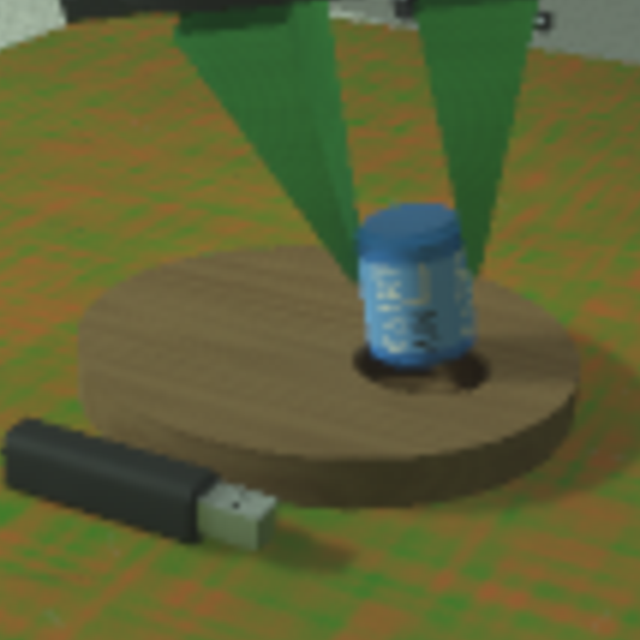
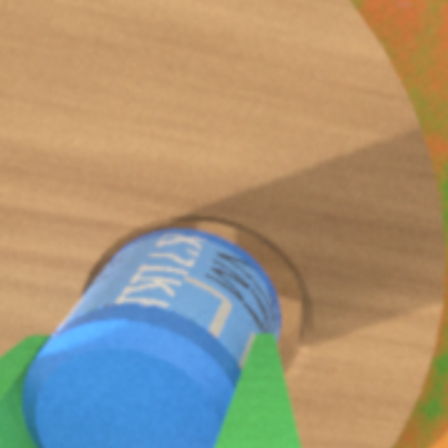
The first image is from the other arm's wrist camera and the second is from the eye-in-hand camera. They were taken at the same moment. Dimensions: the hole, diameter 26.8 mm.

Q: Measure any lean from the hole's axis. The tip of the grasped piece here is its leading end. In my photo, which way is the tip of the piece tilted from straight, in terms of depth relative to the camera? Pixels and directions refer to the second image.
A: Toward the camera
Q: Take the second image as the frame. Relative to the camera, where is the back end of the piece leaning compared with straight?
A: Away from the camera
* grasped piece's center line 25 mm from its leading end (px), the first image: [410, 236]
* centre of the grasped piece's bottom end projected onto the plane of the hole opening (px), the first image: [423, 357]
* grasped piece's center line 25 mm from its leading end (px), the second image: [139, 409]
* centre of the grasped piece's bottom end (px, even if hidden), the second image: [194, 306]
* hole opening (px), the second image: [198, 324]
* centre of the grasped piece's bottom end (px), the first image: [424, 349]
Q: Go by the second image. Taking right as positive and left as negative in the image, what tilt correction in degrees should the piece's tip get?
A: -10°
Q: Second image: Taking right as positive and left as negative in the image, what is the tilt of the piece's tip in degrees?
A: 10°
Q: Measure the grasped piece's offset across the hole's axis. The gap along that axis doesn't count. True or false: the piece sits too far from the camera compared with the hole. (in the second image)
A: False
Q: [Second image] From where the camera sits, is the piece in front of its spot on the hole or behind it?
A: in front
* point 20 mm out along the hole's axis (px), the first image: [430, 274]
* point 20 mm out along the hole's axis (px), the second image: [192, 398]
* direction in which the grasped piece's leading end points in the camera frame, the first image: [0.16, 0.89, 0.42]
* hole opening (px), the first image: [421, 364]
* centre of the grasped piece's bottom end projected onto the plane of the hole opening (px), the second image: [194, 300]
